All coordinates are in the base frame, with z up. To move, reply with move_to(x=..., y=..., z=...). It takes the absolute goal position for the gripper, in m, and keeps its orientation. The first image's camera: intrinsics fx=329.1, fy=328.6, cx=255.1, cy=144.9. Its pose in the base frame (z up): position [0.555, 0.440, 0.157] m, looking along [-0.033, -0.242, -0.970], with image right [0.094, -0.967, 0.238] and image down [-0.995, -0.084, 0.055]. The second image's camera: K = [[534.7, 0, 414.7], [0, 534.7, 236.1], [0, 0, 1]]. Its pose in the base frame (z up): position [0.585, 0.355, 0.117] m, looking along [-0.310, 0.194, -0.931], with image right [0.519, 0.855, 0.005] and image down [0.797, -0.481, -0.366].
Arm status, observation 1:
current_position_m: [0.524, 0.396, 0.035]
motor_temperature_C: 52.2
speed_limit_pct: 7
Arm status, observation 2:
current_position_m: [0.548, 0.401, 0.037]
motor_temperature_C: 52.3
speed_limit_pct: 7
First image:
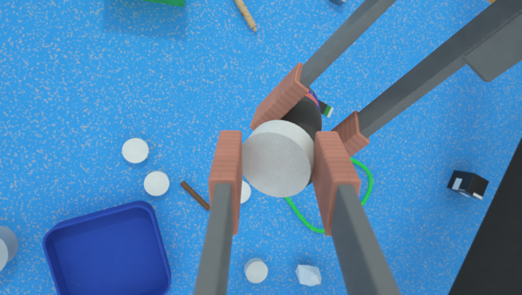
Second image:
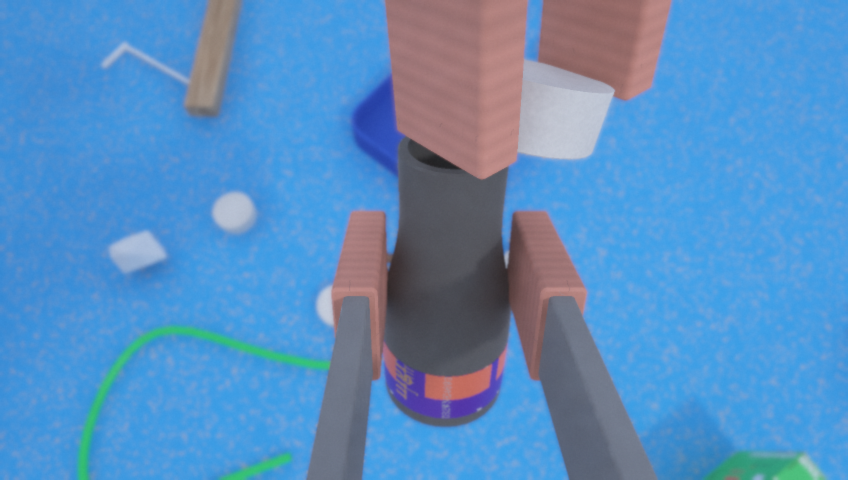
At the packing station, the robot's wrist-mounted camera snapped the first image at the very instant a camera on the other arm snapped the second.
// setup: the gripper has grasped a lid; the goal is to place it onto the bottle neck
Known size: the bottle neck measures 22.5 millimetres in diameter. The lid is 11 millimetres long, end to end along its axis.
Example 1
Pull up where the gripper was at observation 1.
[0.524, 0.396, 0.035]
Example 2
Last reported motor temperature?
52.3 C
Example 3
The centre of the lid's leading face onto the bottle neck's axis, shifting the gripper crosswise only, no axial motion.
move_to(x=0.538, y=0.395, z=0.034)
